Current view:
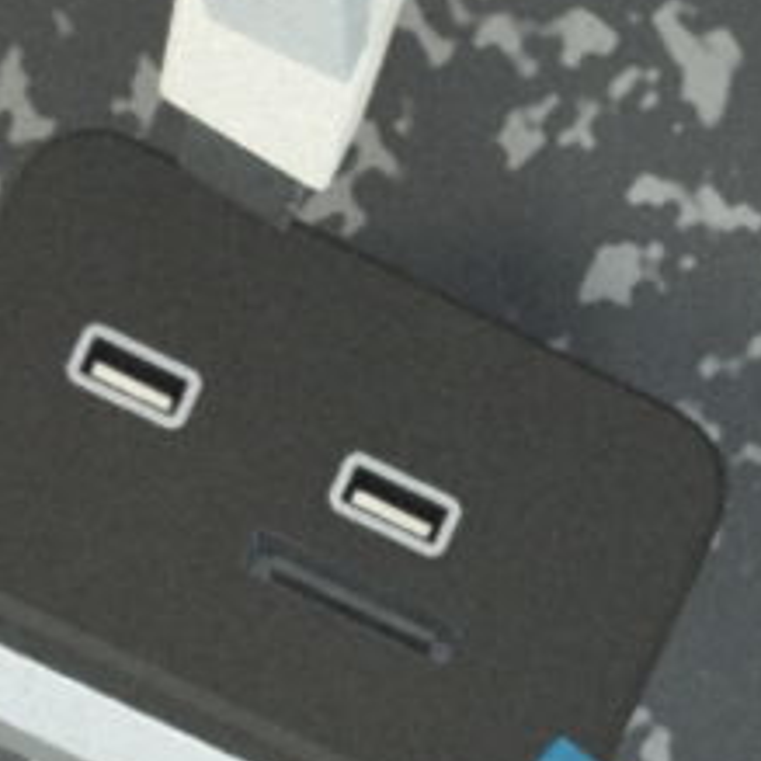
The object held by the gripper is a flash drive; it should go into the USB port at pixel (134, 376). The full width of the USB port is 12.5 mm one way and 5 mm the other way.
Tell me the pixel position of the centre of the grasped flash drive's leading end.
[240, 181]
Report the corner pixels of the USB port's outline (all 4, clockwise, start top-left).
[94, 333], [191, 381], [173, 419], [76, 372]
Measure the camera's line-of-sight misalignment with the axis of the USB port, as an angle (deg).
23.8 degrees
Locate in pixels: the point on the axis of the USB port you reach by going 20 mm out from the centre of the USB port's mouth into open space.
[118, 294]
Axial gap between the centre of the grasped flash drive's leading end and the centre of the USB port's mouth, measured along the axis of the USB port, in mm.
33.7 mm
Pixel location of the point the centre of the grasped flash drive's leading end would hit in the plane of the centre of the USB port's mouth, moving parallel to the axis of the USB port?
[249, 335]
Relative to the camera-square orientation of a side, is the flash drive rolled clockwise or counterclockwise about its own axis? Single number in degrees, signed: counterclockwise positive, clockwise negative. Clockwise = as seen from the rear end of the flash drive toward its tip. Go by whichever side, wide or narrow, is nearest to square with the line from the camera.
-10.7
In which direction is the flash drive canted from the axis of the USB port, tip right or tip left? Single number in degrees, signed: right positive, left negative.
-11.4
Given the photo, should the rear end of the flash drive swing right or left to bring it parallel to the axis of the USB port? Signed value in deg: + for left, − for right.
11.4
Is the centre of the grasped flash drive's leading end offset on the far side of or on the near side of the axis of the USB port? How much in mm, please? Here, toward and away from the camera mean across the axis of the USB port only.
Far side, 3.4 mm
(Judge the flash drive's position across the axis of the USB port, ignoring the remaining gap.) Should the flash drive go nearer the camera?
Yes
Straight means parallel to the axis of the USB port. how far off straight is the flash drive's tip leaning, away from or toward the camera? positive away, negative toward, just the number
-2.8°
